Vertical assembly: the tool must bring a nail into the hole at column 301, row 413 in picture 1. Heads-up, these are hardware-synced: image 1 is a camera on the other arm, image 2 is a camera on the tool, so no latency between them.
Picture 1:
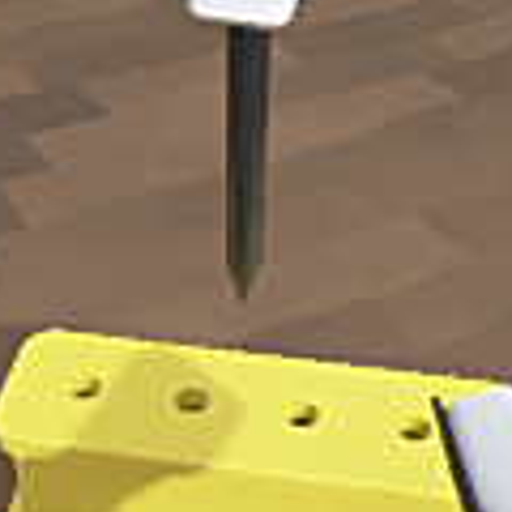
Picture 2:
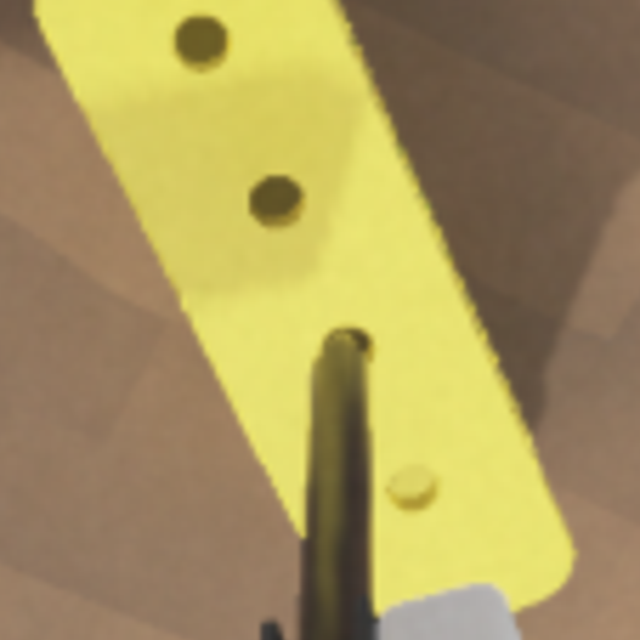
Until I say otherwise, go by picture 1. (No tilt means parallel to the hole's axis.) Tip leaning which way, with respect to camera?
Away from the camera.
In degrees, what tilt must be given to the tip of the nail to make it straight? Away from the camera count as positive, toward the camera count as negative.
-6°
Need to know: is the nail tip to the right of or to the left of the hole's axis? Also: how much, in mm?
left, 9.1 mm
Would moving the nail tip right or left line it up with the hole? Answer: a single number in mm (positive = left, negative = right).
-9.1
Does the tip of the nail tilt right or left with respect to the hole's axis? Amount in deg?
right, 1 deg
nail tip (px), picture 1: (242, 300)
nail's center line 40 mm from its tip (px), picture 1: (249, 33)
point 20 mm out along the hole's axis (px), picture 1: (312, 304)
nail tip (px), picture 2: (341, 334)
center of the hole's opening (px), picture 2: (347, 350)
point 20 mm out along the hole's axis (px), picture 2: (369, 446)
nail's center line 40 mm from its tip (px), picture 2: (336, 604)
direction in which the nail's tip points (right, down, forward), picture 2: [0.01, -0.41, 0.91]
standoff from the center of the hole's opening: 17.9 mm
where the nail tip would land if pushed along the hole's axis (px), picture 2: (324, 256)
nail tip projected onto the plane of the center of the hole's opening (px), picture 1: (238, 397)
